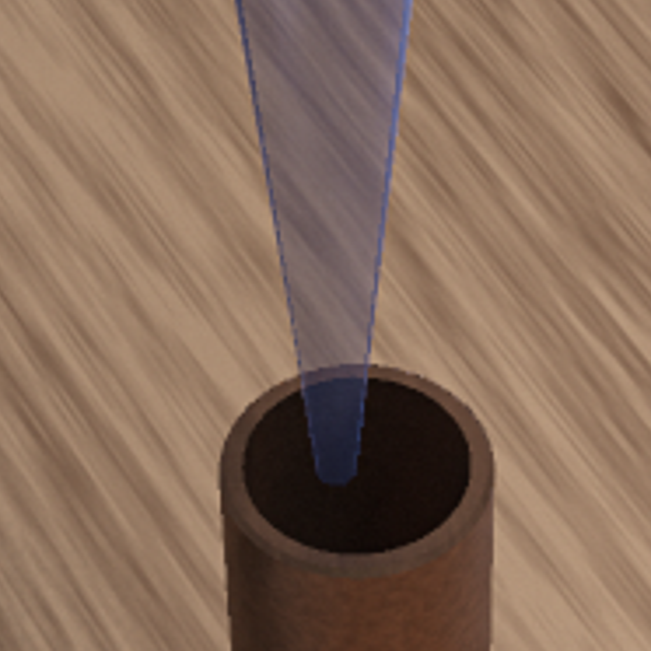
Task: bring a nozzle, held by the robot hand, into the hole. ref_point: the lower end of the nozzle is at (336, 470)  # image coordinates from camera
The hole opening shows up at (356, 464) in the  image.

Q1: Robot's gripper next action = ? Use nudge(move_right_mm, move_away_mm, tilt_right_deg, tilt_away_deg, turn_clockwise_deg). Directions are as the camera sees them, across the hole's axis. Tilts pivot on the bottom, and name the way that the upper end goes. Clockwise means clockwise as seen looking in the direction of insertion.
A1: nudge(1.1, 1.2, 0, -1, 0)
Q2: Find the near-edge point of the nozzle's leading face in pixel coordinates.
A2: (336, 485)
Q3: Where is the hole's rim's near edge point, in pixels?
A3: (359, 554)
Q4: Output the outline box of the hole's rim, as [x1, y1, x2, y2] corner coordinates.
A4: [242, 377, 470, 554]
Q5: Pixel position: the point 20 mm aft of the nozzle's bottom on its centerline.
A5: (329, 221)
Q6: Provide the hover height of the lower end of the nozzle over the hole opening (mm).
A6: 1.0 mm
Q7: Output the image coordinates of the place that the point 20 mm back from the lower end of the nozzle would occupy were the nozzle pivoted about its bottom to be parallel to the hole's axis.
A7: (328, 224)
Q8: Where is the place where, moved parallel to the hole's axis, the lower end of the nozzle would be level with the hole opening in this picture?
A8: (336, 481)
